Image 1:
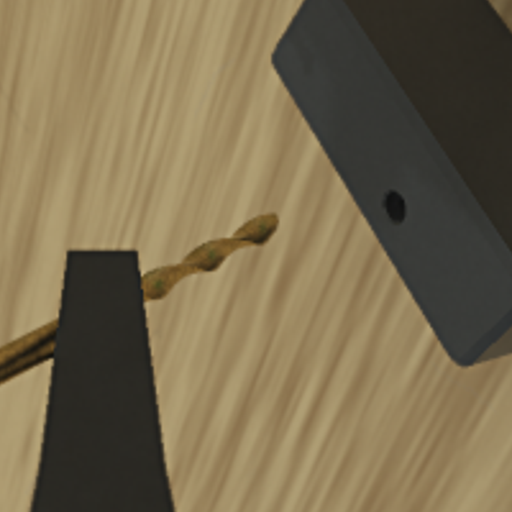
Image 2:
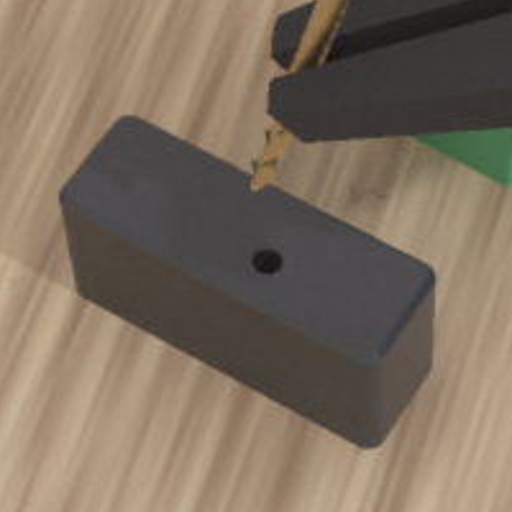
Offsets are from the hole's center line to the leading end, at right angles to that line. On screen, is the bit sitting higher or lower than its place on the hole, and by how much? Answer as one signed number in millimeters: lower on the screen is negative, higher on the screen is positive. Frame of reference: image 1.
+1.1 mm
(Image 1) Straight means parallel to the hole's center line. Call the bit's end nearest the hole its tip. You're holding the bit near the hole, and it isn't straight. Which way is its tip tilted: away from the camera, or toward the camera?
away
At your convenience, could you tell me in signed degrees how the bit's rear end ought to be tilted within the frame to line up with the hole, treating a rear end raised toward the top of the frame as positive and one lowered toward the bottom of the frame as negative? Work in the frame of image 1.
+12°
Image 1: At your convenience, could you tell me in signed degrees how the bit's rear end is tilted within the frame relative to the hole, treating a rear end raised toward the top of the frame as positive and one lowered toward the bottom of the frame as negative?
-12°
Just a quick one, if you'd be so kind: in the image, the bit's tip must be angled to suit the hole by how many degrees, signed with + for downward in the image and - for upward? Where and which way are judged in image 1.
+12°
